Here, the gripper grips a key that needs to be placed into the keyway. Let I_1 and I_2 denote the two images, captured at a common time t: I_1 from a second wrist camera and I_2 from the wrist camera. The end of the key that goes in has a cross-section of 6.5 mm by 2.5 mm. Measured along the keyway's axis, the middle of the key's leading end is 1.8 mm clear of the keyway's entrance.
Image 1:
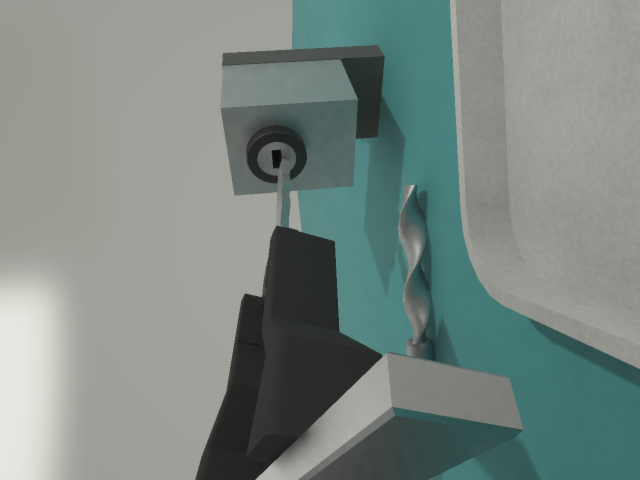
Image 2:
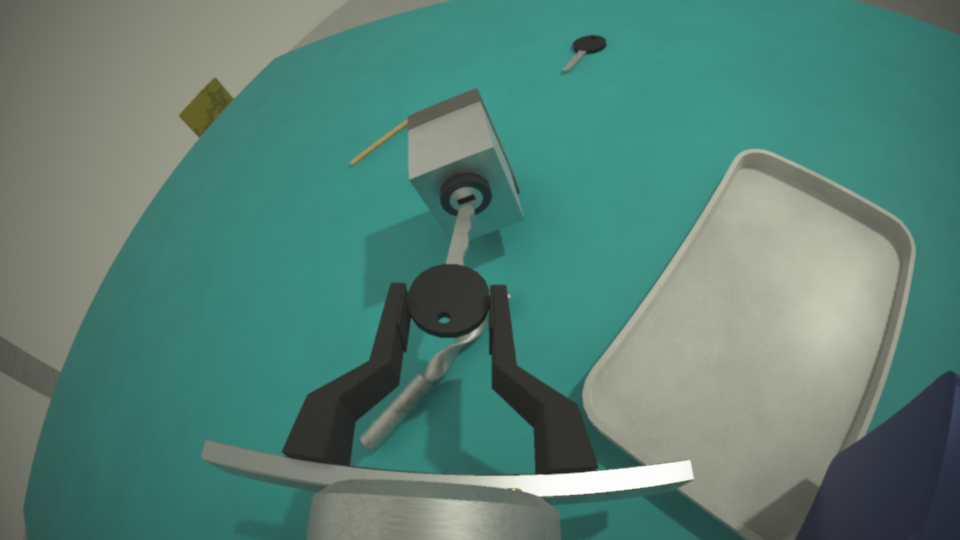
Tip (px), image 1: [285, 161]
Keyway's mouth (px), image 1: [276, 159]
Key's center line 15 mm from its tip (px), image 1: [283, 198]
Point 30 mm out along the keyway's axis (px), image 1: [283, 217]
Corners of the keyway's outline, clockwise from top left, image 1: [271, 150], [280, 149], [282, 168], [273, 168]
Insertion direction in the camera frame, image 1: [-0.13, -0.66, 0.74]
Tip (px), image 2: [469, 207]
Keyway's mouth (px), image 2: [466, 199]
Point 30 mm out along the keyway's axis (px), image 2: [476, 262]
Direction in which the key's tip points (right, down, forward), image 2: [0.13, -0.78, 0.61]
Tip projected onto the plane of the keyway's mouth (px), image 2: [468, 203]
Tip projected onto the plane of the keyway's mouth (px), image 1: [284, 158]
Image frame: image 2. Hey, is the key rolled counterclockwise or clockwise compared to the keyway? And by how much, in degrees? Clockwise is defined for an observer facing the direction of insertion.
Clockwise, 21°
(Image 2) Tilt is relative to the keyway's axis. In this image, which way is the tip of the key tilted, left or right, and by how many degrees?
Right, 15 degrees
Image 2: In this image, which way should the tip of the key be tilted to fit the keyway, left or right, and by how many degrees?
Left, 15 degrees
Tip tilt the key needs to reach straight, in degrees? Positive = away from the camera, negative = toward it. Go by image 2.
-3°
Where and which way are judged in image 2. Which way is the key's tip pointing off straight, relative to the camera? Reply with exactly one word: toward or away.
away
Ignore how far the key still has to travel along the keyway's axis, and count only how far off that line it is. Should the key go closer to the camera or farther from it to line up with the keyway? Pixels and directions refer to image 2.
Closer
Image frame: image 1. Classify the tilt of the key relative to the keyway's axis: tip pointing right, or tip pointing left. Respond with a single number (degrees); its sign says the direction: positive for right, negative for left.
7
